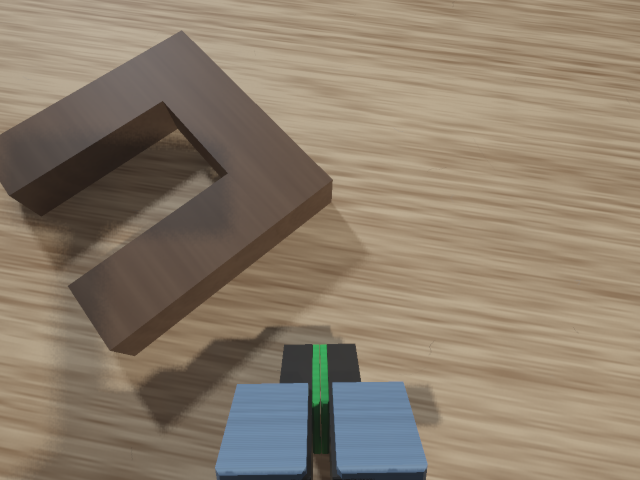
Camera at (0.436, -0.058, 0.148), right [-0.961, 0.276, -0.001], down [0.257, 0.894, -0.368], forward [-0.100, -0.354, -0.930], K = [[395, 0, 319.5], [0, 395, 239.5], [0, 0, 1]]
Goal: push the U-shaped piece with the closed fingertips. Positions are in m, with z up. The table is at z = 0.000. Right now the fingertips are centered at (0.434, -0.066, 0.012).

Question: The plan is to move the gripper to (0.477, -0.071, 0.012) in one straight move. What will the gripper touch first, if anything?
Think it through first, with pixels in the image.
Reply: Path of the gripper's tip: (320, 367) to (186, 391)
Height above the table: 0.012 m to 0.012 m
Nothing is in the way.
Answer: Nothing

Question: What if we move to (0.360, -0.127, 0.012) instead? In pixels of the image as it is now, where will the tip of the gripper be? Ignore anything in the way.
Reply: (454, 161)
